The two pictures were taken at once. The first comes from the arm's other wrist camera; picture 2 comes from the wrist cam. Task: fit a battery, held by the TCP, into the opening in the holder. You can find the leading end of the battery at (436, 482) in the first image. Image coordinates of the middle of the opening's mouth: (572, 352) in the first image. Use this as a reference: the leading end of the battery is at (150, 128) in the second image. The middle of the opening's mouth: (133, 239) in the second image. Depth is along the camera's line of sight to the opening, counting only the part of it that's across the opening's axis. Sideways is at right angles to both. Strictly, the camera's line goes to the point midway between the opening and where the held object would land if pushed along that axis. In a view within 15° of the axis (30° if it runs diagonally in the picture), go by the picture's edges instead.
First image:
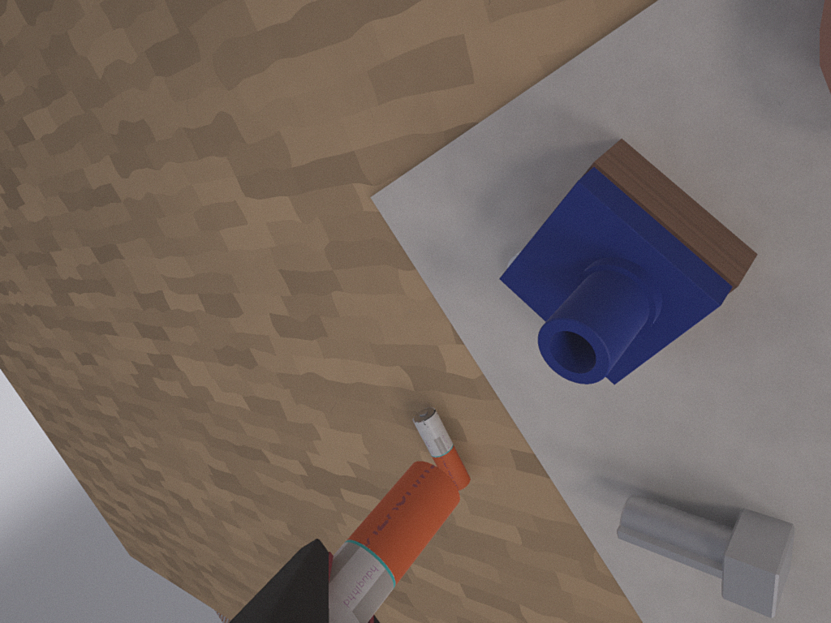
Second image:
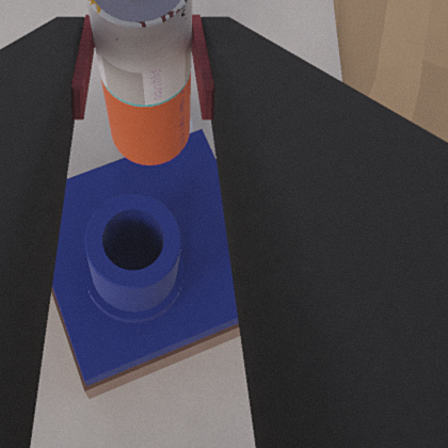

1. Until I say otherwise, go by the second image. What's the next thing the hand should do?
Tilt the battery's tail end 2° to the right, pivoting on its leading end. Shift the battery 3.8 mm to the left and 4.1 mm toward the viewer. Then guide it straight in.
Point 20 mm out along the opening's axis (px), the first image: (539, 392)
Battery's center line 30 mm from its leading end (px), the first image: (355, 581)
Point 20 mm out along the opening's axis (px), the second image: (132, 215)
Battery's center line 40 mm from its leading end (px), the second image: (141, 17)
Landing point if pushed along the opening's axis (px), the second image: (148, 222)
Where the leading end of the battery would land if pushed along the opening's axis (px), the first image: (555, 344)
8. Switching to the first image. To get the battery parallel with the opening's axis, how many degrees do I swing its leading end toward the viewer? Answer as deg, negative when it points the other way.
-2
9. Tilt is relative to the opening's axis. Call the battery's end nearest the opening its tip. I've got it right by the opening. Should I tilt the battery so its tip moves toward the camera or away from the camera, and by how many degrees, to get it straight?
Tip away from the camera, 2°
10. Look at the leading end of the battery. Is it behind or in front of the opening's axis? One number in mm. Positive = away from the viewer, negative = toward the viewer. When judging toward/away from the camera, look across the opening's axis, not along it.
2.0
